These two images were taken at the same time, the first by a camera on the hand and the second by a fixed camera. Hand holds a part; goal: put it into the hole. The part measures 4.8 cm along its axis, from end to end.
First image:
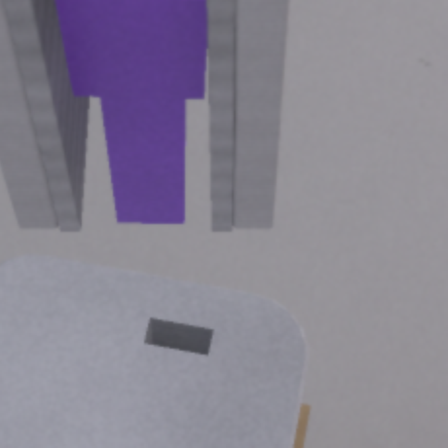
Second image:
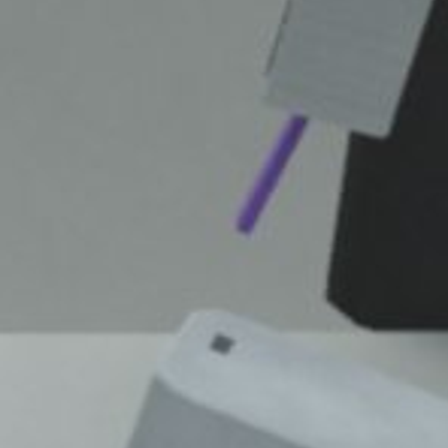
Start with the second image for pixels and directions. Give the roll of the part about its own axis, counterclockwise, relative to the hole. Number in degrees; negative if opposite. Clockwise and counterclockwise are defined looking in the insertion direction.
11
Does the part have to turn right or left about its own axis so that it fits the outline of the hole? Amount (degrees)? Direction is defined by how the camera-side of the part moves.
left, 11 degrees
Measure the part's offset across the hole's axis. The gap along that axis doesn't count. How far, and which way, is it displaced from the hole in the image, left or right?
4 mm left
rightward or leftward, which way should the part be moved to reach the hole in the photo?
rightward
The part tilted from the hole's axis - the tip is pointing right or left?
left
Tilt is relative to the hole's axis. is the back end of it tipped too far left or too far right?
right
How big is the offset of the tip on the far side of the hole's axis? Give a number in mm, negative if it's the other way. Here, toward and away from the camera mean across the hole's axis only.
-3
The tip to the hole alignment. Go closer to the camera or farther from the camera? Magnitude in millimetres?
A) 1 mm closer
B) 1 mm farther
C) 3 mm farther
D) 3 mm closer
C
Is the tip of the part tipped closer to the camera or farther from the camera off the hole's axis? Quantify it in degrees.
closer, 2 degrees
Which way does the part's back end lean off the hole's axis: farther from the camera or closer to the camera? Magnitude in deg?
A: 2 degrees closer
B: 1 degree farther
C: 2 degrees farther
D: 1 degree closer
C
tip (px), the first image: (151, 212)
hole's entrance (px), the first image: (178, 336)
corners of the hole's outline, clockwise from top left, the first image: (150, 317), (213, 329), (208, 355), (143, 343)
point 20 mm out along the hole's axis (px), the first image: (174, 261)
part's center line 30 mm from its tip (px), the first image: (142, 67)
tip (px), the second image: (242, 225)
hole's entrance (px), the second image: (221, 344)
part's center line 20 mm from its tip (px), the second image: (295, 125)
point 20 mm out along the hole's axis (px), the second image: (259, 244)
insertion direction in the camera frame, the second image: [-0.32, 0.84, 0.44]
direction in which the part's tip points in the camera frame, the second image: [-0.44, 0.81, 0.39]
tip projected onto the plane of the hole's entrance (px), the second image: (199, 342)
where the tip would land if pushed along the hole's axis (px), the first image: (160, 305)
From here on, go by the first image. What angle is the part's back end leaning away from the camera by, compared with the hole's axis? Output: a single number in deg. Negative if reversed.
-7
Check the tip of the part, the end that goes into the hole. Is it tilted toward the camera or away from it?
Away from it
